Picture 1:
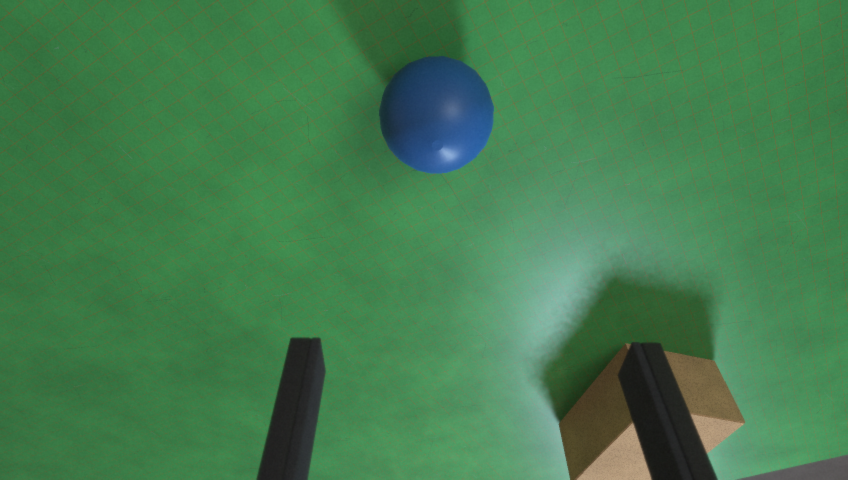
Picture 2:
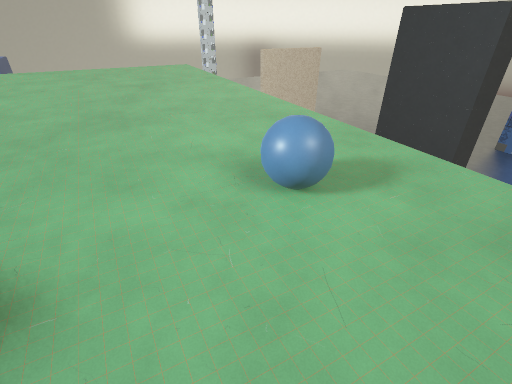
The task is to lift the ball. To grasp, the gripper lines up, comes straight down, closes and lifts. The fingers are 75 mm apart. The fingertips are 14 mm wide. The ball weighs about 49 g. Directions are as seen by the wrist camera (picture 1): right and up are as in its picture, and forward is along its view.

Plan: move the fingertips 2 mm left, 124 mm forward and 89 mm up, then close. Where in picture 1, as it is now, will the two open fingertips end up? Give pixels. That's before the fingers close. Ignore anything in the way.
(367, 112) and (523, 115)

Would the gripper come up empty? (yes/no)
no

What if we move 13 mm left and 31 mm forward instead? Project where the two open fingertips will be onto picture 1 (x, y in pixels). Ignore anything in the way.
(301, 332) and (544, 335)

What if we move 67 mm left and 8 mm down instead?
(52, 386) and (354, 390)

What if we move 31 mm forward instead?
(342, 332) and (585, 335)

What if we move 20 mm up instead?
(323, 275) and (623, 280)

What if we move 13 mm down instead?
(323, 405) and (623, 409)

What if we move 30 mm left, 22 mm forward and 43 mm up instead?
(234, 189) and (493, 194)
